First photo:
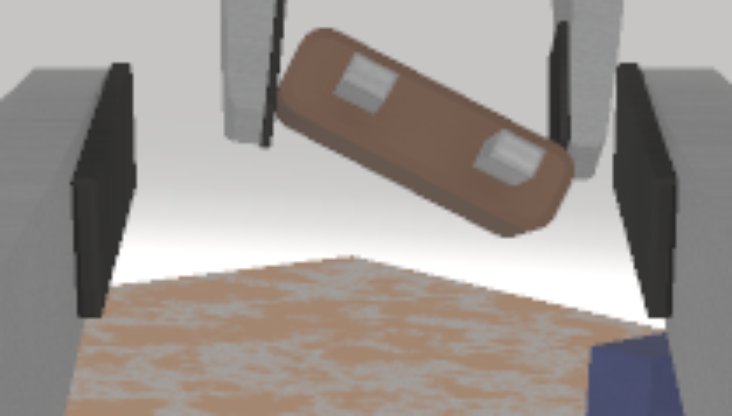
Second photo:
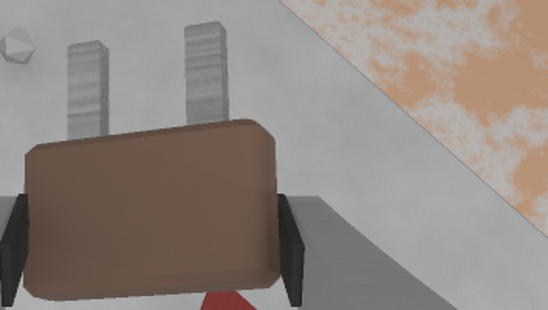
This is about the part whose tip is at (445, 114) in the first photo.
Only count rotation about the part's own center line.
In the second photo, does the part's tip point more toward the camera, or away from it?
Away
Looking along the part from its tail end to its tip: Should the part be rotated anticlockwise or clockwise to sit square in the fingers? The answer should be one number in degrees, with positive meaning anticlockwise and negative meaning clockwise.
-21
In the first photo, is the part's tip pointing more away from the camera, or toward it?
Toward
